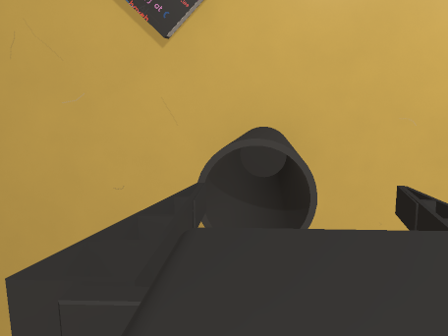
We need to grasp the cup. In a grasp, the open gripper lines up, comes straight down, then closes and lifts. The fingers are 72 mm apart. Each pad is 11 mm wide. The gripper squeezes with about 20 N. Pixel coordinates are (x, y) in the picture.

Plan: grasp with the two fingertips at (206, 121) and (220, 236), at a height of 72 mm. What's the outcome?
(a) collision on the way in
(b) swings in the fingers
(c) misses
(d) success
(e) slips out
e
